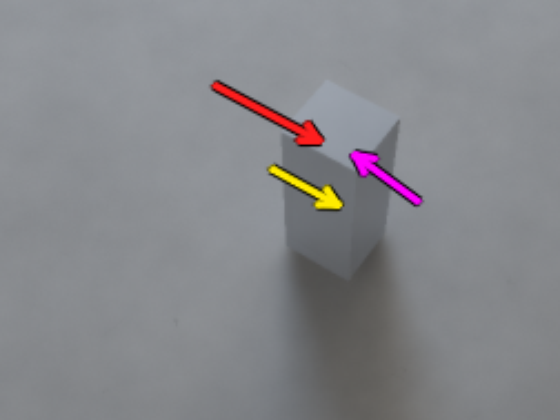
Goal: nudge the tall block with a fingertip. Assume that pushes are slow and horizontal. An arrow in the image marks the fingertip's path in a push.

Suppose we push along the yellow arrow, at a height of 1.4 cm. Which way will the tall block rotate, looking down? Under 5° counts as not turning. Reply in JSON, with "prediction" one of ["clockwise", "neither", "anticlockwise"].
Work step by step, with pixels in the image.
The push goes from (272, 169) to (338, 205).
In the image, it goes mostly right.
The center of mass is at (338, 186). Projected to the push's height, it's at (336, 219).
The push's line passes above the center of mass.
Pushing right, above the center of mass, turns it clockwise.
Answer: {"prediction": "clockwise"}
